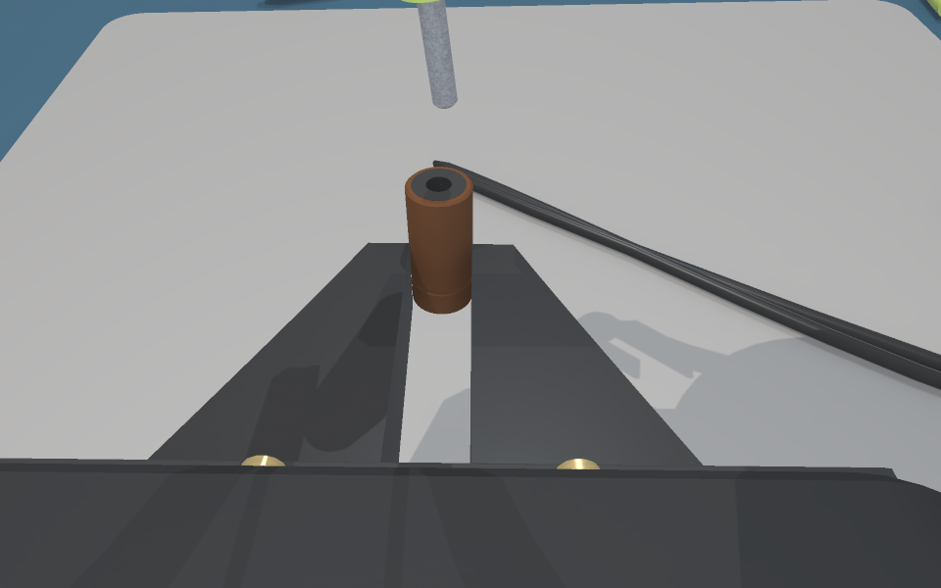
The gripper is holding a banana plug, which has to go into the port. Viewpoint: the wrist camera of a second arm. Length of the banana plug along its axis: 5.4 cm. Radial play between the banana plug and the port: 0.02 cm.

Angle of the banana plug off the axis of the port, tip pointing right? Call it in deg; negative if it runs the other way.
6
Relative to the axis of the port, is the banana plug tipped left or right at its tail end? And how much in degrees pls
Left, 6°
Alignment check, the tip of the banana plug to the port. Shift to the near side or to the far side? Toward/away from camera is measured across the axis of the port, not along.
Near side
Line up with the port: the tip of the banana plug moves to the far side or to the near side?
Near side
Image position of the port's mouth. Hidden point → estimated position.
(438, 184)
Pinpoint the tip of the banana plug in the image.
(445, 104)
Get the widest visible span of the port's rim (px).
26 px
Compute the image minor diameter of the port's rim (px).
15 px
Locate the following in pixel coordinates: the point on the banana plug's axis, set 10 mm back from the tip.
(436, 43)
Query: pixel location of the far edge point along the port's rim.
(438, 177)
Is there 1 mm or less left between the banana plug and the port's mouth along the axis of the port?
No
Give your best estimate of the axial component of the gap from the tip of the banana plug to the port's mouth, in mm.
11.8 mm
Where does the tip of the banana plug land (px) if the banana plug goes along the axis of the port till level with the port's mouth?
(447, 167)
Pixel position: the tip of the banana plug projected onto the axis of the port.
(436, 120)
